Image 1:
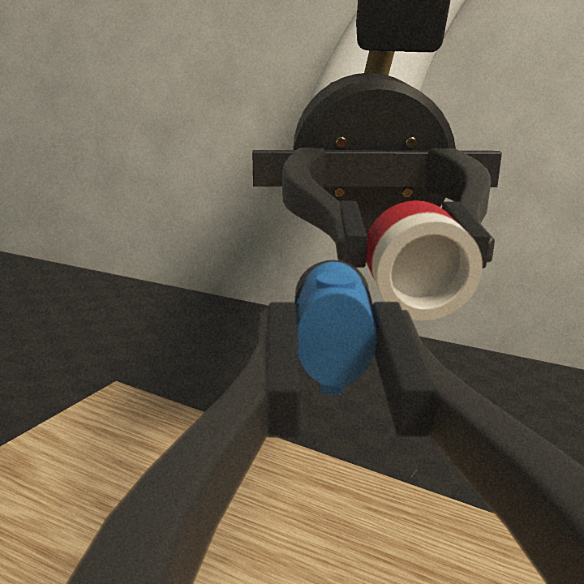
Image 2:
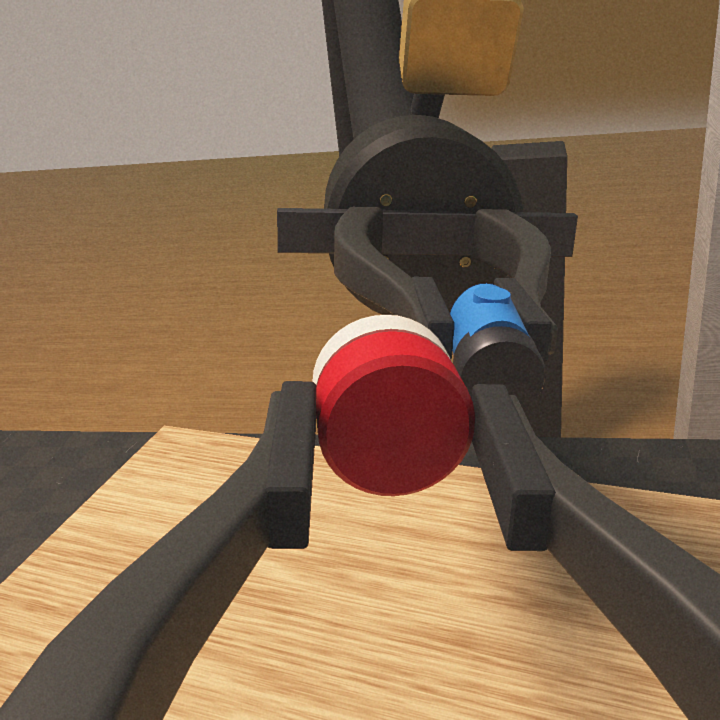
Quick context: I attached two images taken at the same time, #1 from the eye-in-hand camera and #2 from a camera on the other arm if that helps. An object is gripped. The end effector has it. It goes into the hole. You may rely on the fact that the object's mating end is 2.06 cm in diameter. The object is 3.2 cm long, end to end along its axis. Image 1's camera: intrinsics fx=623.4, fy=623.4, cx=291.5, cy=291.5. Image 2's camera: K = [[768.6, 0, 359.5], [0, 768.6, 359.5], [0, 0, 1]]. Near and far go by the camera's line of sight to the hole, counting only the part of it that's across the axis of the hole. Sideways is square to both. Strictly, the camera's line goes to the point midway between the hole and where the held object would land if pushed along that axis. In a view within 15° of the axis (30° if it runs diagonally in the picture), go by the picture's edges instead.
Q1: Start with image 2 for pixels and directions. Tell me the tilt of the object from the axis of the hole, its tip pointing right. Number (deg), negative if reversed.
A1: -6

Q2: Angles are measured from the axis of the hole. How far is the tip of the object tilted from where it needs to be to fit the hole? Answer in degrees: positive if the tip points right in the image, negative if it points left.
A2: -6°

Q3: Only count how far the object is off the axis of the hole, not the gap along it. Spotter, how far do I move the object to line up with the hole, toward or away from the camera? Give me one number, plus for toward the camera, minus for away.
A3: +16 mm

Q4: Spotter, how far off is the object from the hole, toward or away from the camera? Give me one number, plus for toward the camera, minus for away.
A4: -16 mm
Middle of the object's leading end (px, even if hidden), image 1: [332, 294]
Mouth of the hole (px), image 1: [429, 272]
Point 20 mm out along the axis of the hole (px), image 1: [450, 300]
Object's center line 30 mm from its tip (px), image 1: [335, 337]
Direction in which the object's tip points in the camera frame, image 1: [0.03, -0.33, 0.94]
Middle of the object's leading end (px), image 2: [502, 379]
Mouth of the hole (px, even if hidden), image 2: [382, 380]
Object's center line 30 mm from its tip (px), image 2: [483, 327]
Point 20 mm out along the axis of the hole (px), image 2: [371, 347]
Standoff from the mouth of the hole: 7 mm
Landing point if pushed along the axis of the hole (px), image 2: [510, 391]
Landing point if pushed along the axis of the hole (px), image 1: [329, 285]
